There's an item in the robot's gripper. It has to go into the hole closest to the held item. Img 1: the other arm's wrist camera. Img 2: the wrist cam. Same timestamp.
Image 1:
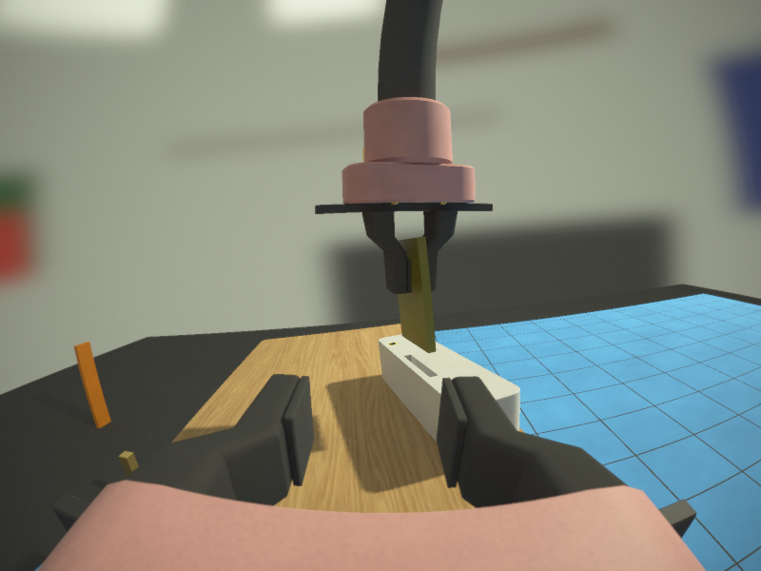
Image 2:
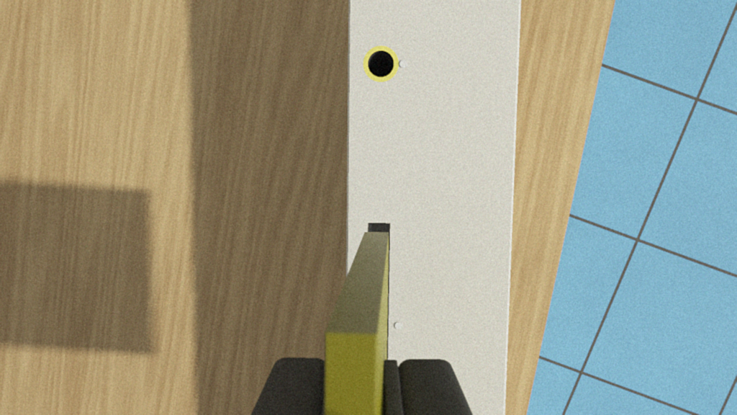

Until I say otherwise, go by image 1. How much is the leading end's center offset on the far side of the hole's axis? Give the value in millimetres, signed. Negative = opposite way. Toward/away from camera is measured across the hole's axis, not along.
0.2
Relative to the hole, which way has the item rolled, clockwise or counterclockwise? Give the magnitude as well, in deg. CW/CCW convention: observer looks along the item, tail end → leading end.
0°
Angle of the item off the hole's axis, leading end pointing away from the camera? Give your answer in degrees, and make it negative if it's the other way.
0
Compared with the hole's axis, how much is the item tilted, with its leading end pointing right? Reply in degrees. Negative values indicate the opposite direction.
0
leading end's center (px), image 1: (417, 343)
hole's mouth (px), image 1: (419, 364)
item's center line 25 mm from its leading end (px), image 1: (414, 310)
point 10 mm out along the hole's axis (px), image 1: (418, 352)
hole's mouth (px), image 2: (377, 324)
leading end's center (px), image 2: (375, 344)
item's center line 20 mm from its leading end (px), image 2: (371, 376)
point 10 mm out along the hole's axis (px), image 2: (375, 336)
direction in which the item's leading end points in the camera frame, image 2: [0.05, -0.10, 0.99]
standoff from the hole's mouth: 17.1 mm
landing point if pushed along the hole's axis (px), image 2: (377, 324)
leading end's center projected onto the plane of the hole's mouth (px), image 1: (419, 364)
